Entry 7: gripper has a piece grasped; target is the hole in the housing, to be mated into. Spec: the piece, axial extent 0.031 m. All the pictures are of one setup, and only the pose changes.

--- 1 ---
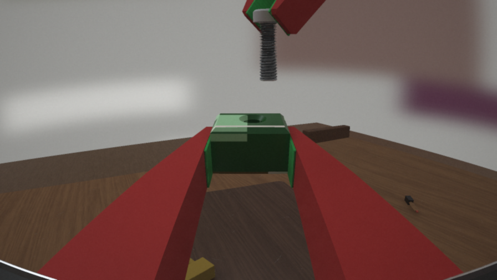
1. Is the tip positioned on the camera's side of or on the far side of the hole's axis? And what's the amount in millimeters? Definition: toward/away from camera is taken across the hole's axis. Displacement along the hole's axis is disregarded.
Far side, 7.3 mm

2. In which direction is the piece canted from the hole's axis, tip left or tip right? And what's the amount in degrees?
Right, 1°

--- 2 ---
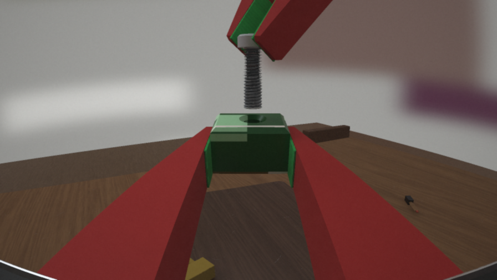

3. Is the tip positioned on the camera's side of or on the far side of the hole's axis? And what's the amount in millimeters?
Far side, 0.1 mm

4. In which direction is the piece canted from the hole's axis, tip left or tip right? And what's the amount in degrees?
0°

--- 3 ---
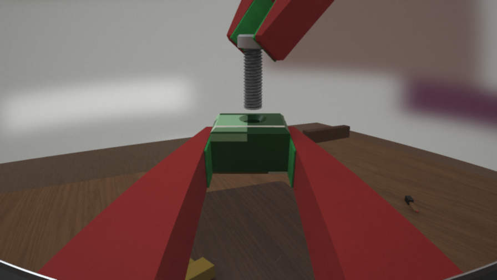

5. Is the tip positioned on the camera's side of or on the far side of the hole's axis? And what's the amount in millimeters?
0.0 mm

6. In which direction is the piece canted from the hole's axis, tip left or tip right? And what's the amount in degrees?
0°

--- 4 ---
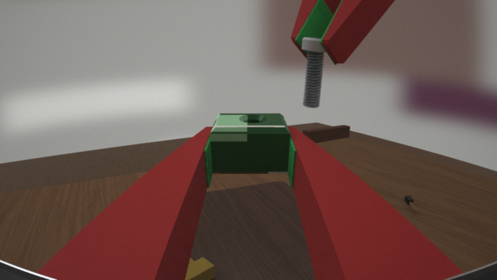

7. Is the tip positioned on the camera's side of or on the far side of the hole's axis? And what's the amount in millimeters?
Far side, 10.6 mm

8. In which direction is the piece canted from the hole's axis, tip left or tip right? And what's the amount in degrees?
Left, 2°

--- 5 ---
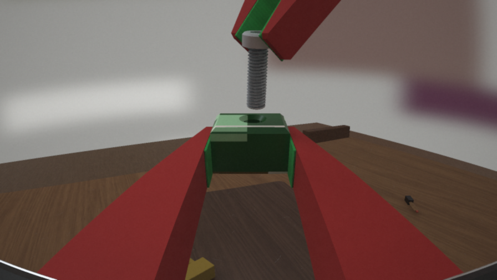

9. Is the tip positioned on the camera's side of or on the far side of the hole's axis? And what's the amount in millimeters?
Camera's side, 1.7 mm

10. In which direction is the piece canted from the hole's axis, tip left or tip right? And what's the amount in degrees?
Left, 2°

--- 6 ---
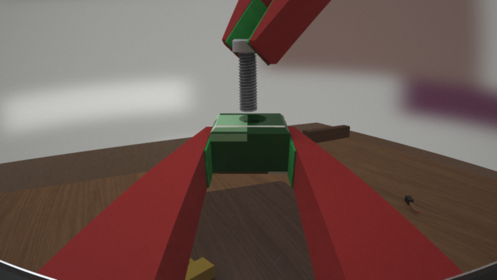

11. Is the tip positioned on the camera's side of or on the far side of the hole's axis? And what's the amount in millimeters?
Far side, 3.4 mm

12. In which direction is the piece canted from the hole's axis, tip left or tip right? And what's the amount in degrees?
Right, 1°

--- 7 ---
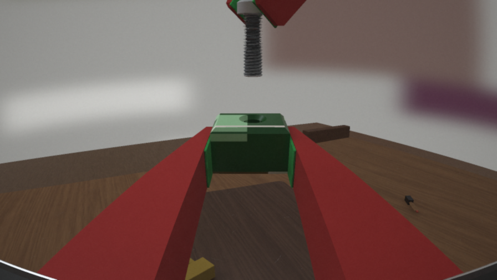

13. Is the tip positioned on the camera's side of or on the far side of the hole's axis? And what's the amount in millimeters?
0.0 mm

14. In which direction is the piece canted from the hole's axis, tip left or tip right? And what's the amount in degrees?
0°

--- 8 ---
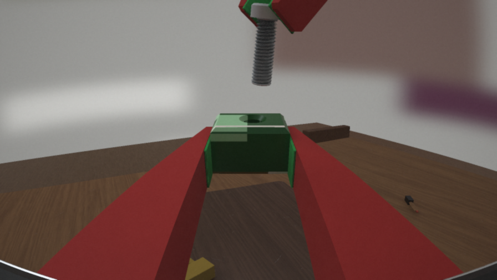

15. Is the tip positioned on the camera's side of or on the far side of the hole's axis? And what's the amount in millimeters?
Camera's side, 6.2 mm

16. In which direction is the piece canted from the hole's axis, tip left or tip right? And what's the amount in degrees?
Left, 5°
